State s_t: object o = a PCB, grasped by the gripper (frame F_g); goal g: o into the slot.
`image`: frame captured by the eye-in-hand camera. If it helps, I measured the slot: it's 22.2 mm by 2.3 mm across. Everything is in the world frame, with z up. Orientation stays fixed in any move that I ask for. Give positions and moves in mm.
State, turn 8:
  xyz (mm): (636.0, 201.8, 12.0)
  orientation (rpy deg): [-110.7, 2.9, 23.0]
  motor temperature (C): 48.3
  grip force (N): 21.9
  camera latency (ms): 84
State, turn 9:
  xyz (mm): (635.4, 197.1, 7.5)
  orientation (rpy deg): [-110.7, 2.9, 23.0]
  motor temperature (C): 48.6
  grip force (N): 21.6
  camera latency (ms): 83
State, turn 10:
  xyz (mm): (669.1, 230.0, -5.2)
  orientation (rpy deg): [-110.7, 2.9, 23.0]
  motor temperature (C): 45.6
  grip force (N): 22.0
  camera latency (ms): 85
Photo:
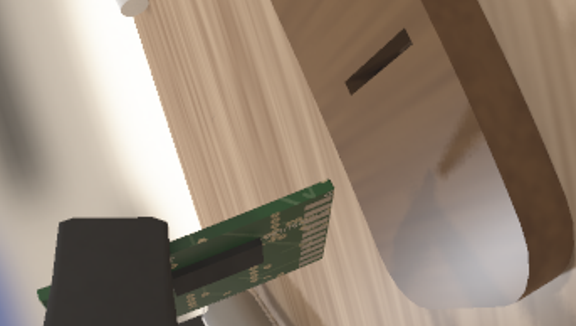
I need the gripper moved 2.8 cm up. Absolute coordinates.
(669.1, 230.0, 22.8)
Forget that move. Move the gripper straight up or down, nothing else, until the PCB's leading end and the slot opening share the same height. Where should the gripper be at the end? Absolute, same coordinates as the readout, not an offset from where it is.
(669.1, 230.0, -18.8)
